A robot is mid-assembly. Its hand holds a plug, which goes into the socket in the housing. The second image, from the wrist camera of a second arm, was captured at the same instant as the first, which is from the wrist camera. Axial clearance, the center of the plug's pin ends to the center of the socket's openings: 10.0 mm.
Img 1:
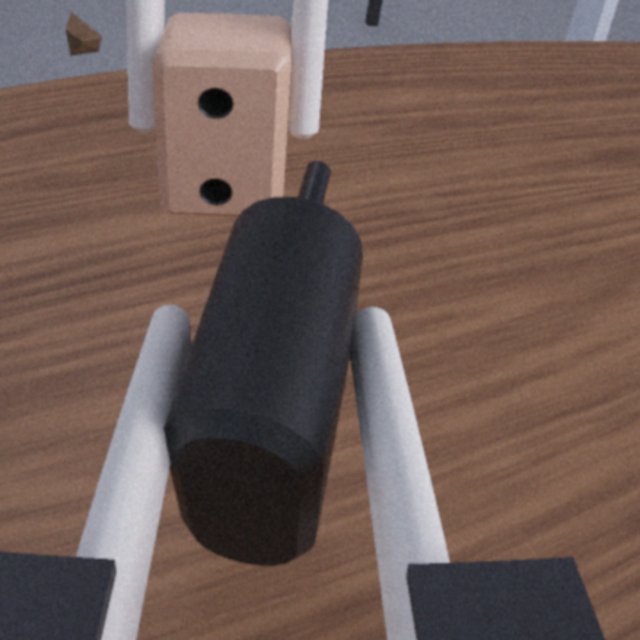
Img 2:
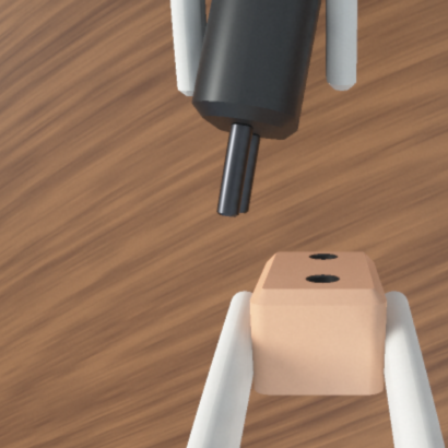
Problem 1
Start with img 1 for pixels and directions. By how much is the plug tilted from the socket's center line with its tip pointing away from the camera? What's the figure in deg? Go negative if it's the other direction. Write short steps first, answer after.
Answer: If it were straight, the plug would be seen about 36° from end-on
It's seen about 43° from end-on
Its rear end leans 43 - 36 = 7° further from the camera, so its tip points nearer to the camera
Answer: -7
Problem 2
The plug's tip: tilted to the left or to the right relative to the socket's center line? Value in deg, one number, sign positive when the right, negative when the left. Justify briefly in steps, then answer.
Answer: Tip at [316, 211]
50 mm back along its center line: [254, 457]
If it were straight, that would be at [320, 442]
The difference has a component of 63.1 px to the left
At about 7.54 px/mm, that's 63.1 / 7.54 = 8.4 mm
Its rear end leans asin(8.4 / 50) = 10° that way, so its tip points to the right
Answer: 10
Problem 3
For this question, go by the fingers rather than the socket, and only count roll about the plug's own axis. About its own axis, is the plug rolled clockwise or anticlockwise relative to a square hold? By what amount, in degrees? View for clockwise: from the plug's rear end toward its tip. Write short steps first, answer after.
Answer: Across its tip, its midline runs from [304, 209] to [328, 212]
Square in the fingers, that would run from [304, 209] to [328, 212]
So it's rolled about 0°
Answer: 0°
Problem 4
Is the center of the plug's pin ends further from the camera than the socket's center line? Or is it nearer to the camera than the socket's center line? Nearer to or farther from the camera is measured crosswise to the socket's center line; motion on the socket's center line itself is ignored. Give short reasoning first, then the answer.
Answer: Img 1: tip at [316, 211], socket at [215, 149]
Img 2: tip at [233, 213], socket at [323, 266]
Let g be the gap along the axis, d the offset away from img 1's camera, and s the offset to the right in img 1
s ≈ 18.6 mm
In img 1 it looks 7.7 mm out along the axis: 0.53 g + 0.84 d - 0.1 s = 7.7
In img 2 it looks 11.1 mm out along the axis: 0.97 g + 0.23 d + 0.01 s = 11.1
Solving: g = 10.1 mm, d = 5.0 mm
Answer: further
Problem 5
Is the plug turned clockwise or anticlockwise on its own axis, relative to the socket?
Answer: anticlockwise
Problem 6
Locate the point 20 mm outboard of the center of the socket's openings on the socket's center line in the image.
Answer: [204, 214]
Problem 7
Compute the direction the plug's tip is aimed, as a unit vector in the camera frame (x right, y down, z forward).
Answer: [0.19, -0.76, 0.62]
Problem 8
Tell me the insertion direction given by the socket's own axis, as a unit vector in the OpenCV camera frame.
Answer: [0.02, -0.71, 0.70]
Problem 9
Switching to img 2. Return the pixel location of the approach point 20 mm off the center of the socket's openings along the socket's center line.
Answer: [322, 166]
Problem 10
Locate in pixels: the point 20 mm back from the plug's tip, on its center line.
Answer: [249, 118]
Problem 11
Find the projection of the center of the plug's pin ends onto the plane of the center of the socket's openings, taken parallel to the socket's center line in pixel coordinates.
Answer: [235, 261]
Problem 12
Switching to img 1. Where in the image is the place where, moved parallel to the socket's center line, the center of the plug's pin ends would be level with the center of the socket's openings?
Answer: [315, 179]
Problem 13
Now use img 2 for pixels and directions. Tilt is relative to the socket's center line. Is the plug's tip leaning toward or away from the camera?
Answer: It's leaning toward the camera.
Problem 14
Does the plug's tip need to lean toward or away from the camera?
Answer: It needs to lean away from the camera.
